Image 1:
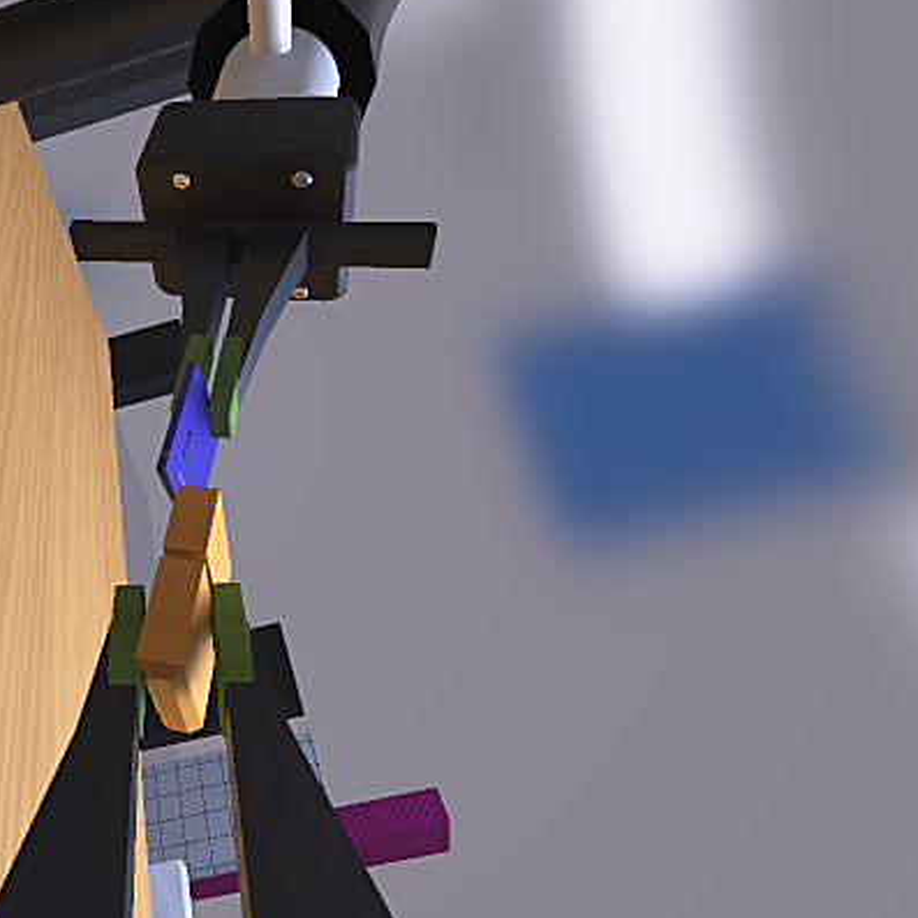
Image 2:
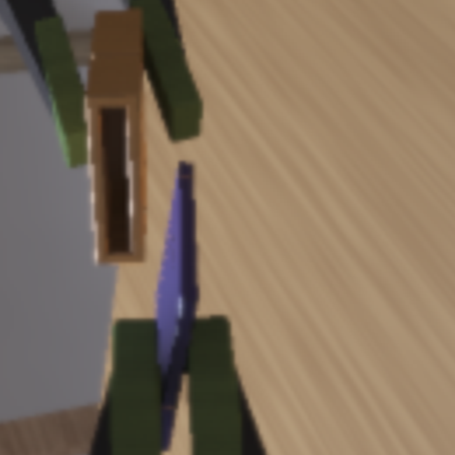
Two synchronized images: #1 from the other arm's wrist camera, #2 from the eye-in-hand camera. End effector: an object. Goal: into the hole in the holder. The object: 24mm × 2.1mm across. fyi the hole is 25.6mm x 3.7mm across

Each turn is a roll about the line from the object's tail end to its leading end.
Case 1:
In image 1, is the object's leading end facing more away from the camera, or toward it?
toward

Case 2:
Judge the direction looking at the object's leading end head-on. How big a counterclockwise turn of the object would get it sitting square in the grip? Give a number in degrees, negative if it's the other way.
-10
